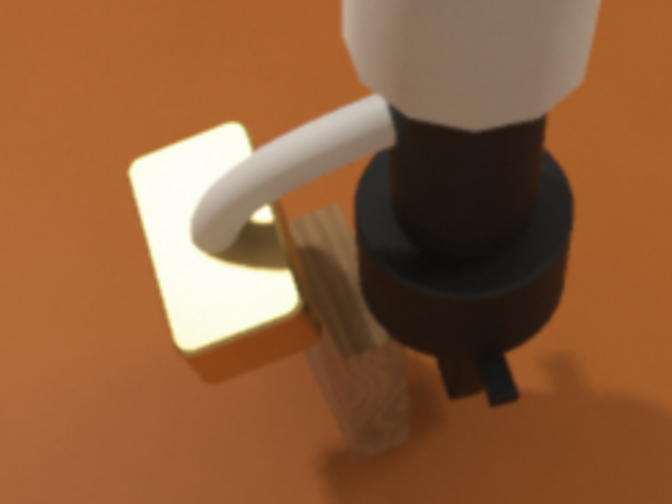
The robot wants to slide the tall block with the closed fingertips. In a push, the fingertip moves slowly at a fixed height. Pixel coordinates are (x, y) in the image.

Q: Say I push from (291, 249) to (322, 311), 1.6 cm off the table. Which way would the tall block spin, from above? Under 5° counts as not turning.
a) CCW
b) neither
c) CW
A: b
